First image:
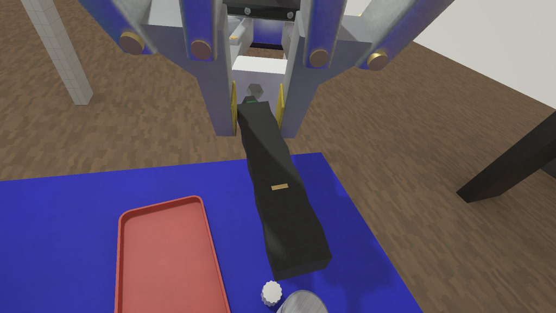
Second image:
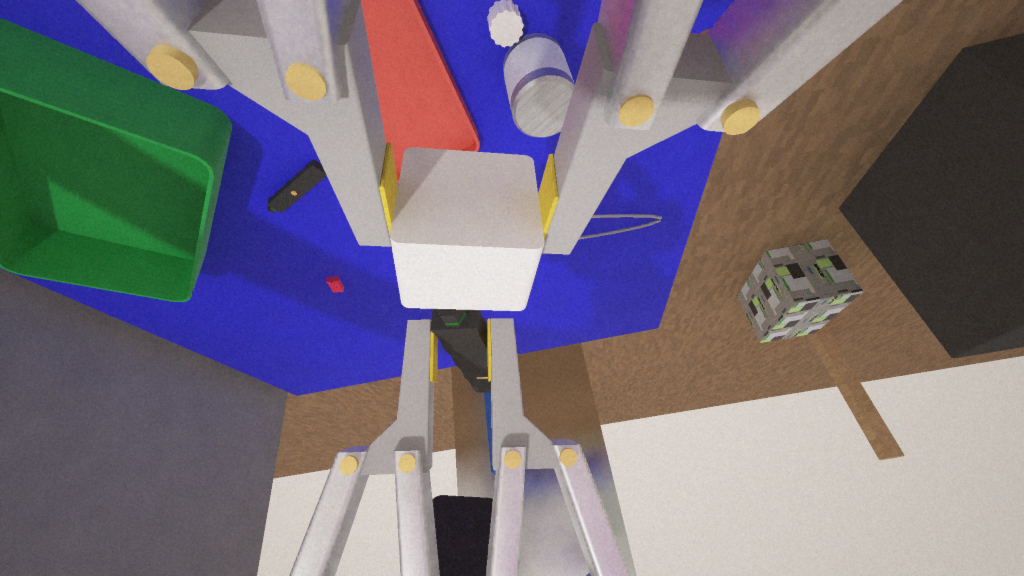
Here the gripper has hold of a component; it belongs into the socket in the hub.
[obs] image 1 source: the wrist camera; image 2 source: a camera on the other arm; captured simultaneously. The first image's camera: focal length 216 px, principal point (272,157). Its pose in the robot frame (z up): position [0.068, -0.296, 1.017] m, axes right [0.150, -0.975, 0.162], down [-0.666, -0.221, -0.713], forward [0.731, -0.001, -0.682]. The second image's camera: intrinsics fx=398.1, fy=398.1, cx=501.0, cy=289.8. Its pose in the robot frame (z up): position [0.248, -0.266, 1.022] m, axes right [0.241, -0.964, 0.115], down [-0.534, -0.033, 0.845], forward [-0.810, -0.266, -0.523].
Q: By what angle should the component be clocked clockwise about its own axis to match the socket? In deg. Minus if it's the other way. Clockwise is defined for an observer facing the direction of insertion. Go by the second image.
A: 3

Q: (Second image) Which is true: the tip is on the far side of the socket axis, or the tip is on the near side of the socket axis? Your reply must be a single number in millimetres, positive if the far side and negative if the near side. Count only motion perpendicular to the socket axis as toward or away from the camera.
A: -0.2

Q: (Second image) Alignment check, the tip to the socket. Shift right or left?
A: Right

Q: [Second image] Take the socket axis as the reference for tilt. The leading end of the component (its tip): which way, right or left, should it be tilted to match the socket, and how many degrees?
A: Right, 15°

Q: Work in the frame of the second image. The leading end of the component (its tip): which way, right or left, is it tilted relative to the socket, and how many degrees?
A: Left, 15°

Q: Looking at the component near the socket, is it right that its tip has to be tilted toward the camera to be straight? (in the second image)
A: No

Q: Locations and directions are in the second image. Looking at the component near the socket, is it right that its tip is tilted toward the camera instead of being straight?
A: Yes
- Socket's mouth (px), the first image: (254,91)
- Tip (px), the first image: (249,102)
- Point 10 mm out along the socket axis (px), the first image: (253,100)
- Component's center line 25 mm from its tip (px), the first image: (261,137)
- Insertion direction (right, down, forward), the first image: [0.01, -0.65, 0.76]
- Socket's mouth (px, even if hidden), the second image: (453,276)
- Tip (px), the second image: (448,305)
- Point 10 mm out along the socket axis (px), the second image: (453,299)
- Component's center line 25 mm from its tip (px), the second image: (468,341)
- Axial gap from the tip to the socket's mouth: 12.7 mm
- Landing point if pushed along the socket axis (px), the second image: (448,277)
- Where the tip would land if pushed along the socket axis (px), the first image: (252,90)
